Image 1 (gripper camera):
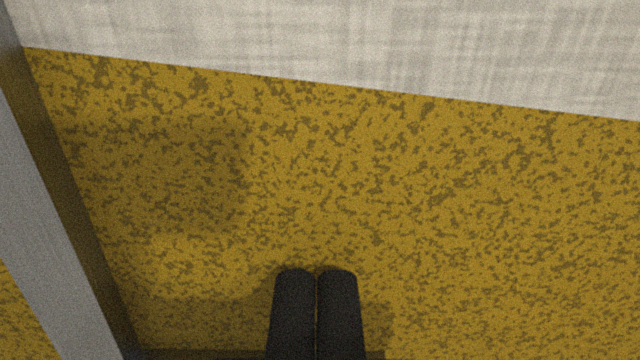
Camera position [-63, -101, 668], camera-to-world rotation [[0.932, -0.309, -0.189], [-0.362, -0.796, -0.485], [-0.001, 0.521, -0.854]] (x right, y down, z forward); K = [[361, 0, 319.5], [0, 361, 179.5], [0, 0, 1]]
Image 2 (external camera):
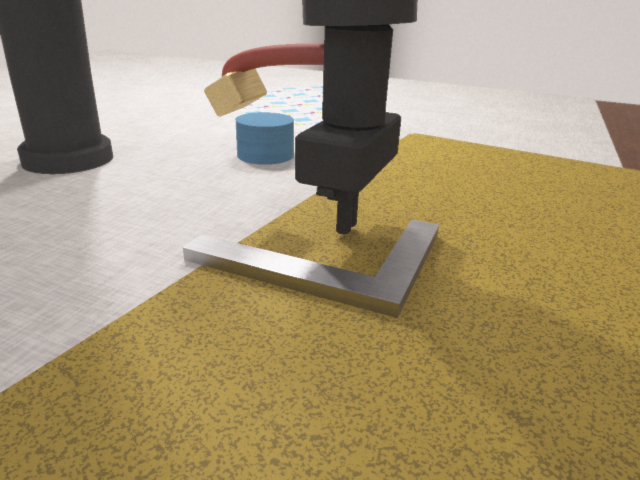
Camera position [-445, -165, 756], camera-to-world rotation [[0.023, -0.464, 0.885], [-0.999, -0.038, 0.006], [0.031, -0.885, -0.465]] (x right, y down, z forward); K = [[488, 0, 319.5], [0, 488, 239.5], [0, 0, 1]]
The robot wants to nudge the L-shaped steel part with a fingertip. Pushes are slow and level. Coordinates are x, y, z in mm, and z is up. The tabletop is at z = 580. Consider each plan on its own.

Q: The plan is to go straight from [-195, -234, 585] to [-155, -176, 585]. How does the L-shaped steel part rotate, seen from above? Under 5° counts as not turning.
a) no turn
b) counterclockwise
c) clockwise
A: a

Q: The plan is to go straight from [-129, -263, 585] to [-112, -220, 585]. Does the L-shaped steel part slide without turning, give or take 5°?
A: No.

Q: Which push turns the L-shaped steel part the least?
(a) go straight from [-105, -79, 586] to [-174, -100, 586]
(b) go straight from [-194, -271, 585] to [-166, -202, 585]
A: (b)

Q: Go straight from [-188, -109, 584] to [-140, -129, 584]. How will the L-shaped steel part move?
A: It slides, and turns clockwise by about 25° (seen from above).
